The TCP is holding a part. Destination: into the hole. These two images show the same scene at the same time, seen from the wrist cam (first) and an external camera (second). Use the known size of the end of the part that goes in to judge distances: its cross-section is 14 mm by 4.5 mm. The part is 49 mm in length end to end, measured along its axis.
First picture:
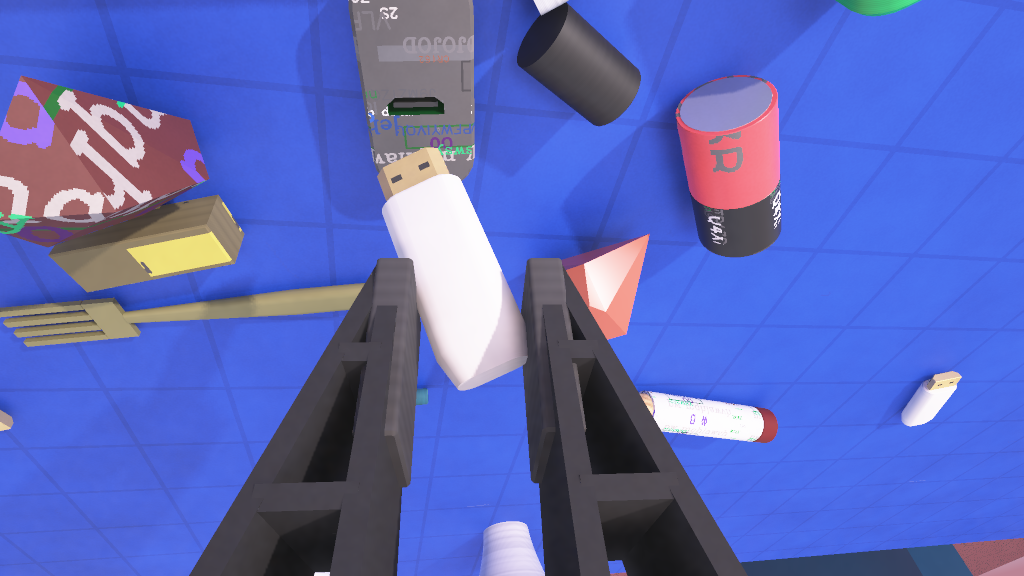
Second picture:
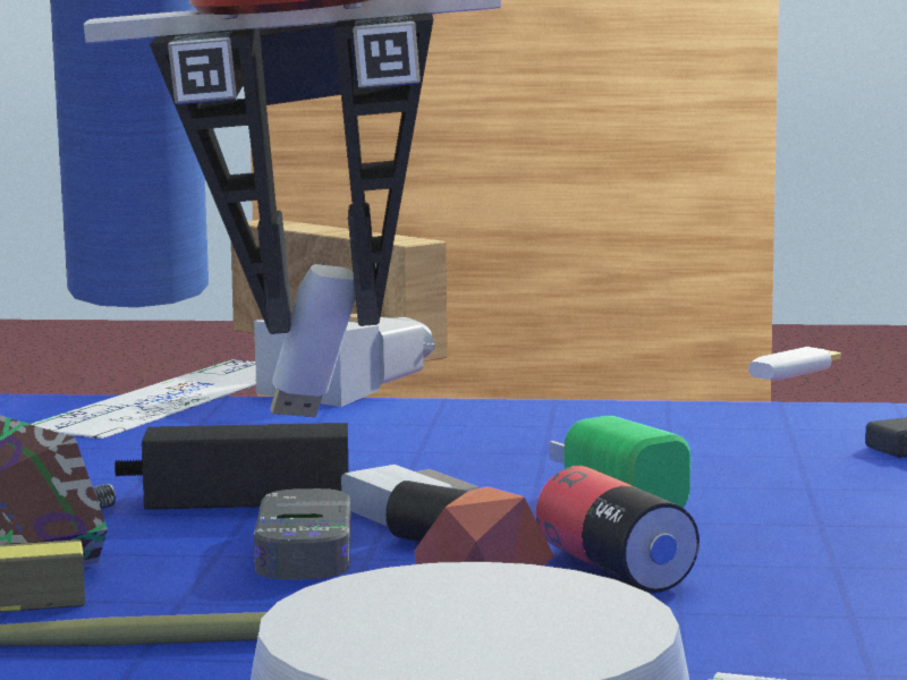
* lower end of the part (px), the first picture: (407,162)
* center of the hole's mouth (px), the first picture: (415,106)
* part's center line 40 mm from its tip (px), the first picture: (475,329)
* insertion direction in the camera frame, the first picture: [-0.13, -0.72, 0.69]
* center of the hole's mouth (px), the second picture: (299,515)
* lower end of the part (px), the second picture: (292,412)
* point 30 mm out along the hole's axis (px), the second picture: (297,419)
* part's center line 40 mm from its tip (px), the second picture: (325,298)
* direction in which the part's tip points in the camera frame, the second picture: [-0.28, 0.85, 0.45]
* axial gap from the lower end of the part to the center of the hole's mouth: 31.3 mm
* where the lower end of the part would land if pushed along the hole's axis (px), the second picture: (294,512)
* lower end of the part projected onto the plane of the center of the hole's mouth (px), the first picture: (407,91)
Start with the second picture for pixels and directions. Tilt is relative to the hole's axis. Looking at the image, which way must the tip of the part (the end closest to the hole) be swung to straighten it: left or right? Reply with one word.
right
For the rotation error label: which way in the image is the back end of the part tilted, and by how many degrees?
Right, 15°
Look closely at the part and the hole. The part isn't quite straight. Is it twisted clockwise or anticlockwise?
anticlockwise
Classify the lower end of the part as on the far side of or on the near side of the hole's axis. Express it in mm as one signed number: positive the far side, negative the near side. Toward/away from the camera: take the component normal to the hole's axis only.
4.0
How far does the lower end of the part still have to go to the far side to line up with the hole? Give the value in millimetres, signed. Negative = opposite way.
-4.0
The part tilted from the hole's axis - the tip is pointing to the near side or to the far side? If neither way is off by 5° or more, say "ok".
far side
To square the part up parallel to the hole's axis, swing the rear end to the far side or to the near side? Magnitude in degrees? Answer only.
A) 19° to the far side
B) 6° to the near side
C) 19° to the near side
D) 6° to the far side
A
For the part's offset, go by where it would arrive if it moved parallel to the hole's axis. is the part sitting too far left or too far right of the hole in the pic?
too far left
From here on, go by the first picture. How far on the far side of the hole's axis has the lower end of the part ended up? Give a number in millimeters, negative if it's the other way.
-3.8
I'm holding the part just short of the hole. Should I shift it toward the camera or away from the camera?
I should shift it away from the camera.
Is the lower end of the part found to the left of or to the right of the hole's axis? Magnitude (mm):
left, 2.0 mm
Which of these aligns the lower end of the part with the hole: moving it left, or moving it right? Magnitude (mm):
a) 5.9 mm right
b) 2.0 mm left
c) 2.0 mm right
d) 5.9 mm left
c
